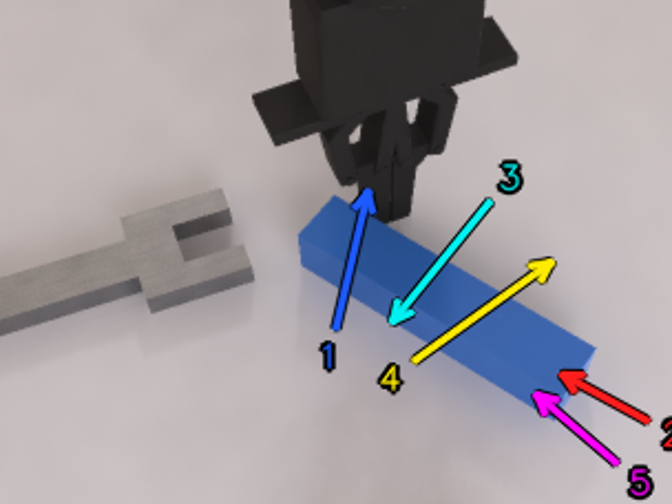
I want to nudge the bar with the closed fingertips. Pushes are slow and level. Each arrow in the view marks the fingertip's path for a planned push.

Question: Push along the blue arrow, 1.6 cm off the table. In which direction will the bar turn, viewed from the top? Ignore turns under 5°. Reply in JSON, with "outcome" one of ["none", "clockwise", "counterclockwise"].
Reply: {"outcome": "clockwise"}
